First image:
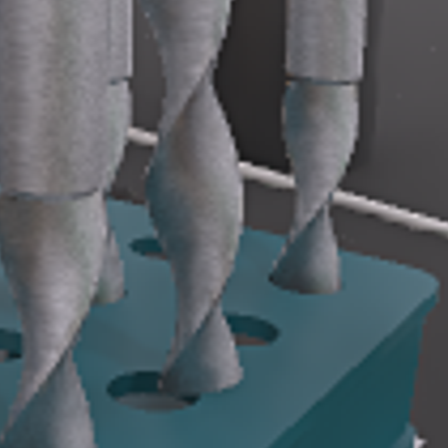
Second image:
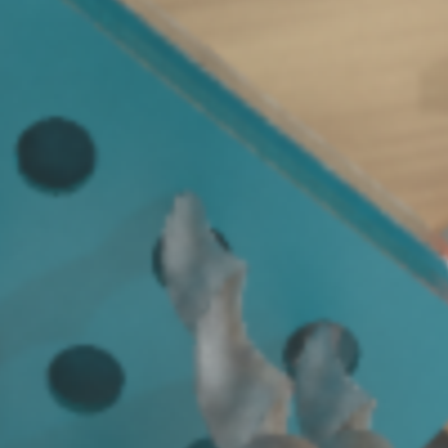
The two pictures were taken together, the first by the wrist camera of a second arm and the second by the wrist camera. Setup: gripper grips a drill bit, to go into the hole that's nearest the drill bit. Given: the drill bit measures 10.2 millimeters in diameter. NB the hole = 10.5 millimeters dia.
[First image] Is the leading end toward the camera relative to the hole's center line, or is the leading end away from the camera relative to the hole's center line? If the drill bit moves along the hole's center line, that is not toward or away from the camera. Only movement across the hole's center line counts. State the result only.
Away

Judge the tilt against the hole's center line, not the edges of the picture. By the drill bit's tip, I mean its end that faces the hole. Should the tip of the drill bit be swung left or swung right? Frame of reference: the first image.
It should be swung left.

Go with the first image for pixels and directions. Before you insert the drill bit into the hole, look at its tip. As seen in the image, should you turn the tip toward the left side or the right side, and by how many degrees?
The left side, 4.9 degrees

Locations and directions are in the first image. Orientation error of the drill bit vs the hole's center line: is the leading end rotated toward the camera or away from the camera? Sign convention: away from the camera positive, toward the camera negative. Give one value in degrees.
7.4

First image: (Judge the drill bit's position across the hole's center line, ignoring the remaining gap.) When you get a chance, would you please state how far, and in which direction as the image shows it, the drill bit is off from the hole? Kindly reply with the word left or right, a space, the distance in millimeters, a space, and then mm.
right 5.1 mm

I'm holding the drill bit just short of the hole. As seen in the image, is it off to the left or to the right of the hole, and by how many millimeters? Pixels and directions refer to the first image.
To the right, 5.1 mm
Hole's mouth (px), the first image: [153, 390]
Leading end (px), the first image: [199, 382]
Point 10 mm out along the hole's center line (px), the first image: [158, 307]
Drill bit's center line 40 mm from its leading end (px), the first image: [186, 38]
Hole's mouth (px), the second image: [191, 260]
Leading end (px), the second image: [190, 224]
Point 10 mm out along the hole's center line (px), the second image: [195, 291]
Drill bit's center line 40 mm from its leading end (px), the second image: [247, 399]
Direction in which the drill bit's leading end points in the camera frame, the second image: [-0.24, -0.30, 0.92]
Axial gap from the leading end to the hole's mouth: 0.8 mm
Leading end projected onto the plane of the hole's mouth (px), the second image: [190, 222]
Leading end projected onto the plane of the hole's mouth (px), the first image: [199, 388]
